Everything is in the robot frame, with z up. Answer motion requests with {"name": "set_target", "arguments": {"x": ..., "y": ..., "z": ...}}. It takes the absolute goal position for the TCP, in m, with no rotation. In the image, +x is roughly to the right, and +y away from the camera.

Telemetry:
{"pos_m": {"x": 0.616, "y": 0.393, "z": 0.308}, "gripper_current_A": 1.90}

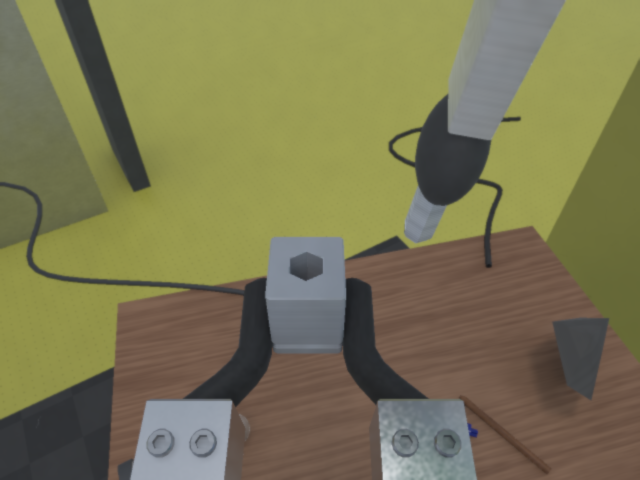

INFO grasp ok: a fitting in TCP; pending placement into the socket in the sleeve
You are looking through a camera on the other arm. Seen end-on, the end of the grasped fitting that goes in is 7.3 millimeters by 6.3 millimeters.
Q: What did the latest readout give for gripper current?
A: 1.90 A
